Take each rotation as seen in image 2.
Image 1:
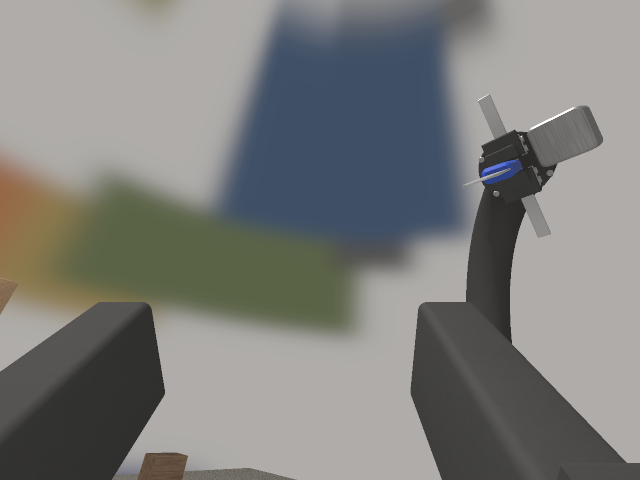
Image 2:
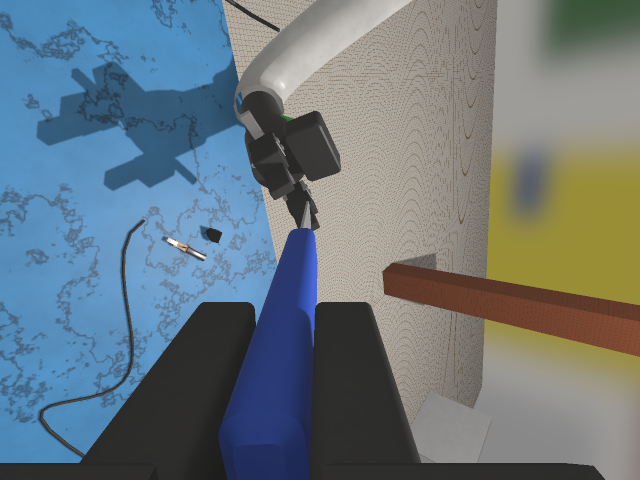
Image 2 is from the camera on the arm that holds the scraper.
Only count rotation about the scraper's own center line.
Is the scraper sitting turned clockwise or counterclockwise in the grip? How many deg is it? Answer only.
5 degrees counterclockwise
